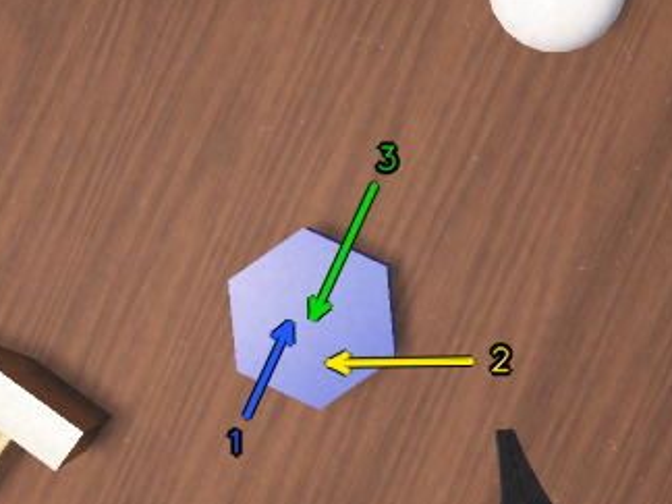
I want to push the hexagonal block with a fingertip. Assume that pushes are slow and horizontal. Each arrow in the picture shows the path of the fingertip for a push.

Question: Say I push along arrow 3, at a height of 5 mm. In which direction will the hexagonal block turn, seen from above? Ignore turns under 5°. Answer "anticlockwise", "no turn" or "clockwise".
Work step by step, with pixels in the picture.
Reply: The push goes from [374, 185] to [313, 317].
In the picture, it goes mostly down.
The center of mass is at [314, 316].
The push's line passes through the center of mass.
Pushing down, through the center of mass, slides it with almost no turn.
Answer: no turn
